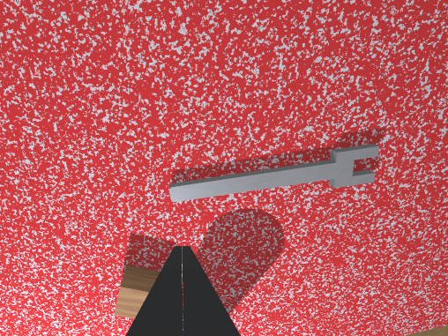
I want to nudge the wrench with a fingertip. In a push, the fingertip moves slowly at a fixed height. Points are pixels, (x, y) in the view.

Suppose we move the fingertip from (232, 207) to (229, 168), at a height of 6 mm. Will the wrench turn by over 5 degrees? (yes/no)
yes
